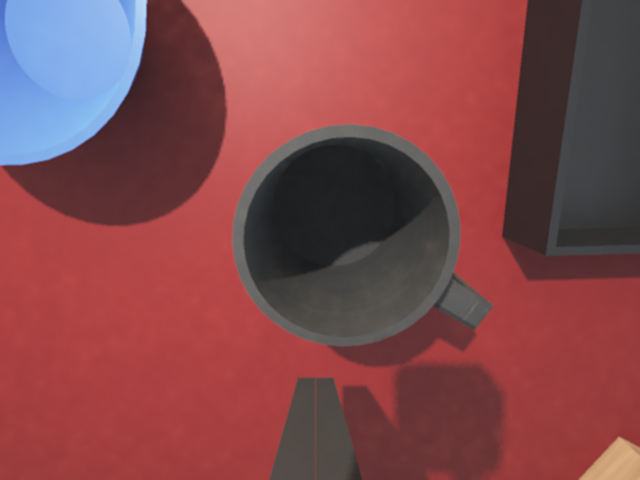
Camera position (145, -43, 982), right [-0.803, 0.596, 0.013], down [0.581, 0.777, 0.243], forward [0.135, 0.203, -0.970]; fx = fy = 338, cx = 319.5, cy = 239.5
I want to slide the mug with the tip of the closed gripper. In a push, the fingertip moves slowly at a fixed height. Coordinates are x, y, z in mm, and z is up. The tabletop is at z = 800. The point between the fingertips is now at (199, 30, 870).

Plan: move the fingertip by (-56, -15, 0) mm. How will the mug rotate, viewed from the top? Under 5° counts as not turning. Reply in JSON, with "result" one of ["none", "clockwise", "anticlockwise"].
{"result": "anticlockwise"}

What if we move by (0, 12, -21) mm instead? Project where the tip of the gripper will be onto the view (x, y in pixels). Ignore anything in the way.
(330, 380)

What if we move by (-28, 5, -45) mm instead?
(364, 313)

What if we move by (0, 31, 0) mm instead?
(360, 446)

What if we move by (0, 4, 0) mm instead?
(321, 401)
